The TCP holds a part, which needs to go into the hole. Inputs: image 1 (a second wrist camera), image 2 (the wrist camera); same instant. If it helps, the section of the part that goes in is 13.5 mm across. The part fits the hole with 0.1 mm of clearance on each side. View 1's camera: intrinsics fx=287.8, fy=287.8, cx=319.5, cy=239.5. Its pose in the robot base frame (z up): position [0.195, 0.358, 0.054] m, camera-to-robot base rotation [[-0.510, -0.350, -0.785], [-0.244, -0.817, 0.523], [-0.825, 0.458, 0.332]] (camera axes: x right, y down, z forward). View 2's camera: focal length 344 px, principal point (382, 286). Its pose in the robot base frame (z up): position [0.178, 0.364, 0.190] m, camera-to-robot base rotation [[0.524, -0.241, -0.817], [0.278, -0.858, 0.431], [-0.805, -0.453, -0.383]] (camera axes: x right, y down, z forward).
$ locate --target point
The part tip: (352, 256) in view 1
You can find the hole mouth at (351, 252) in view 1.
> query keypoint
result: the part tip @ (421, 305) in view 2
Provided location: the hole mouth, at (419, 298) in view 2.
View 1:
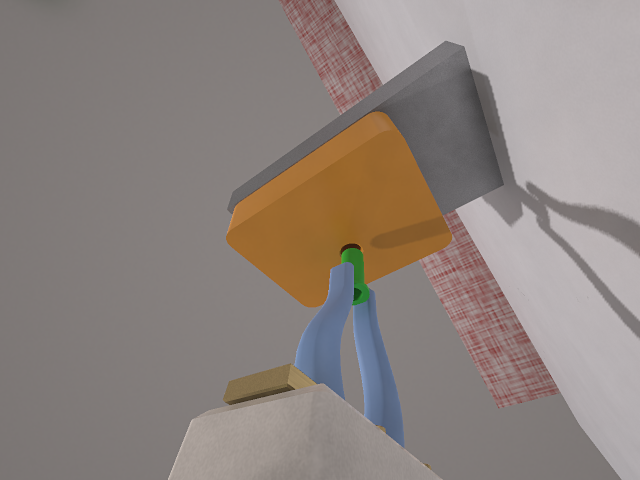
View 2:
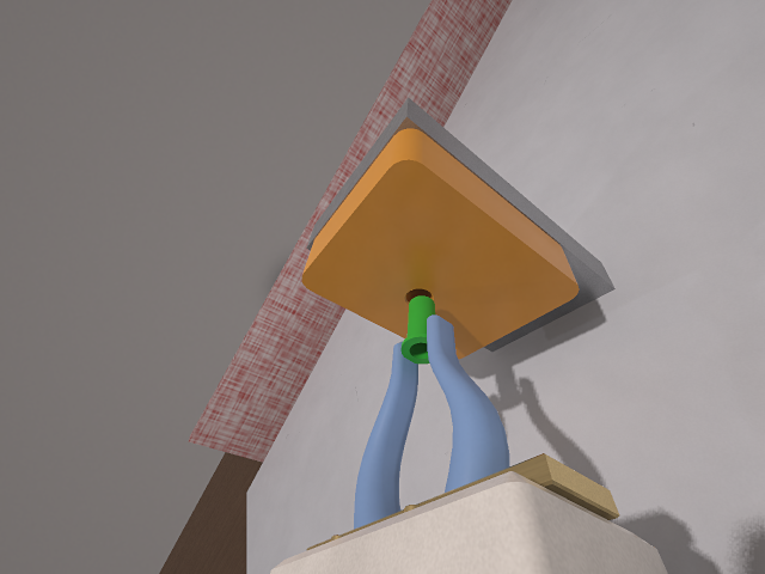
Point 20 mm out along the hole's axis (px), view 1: (356, 275)
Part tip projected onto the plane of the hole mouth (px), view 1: (351, 250)
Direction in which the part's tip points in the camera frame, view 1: [0.09, -0.62, 0.78]
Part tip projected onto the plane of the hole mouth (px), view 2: (422, 298)
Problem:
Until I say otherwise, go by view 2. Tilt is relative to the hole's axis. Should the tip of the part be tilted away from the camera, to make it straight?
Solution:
No
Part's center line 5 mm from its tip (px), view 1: (352, 261)
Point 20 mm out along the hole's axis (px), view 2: (418, 329)
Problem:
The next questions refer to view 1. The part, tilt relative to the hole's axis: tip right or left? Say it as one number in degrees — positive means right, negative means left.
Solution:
7.5
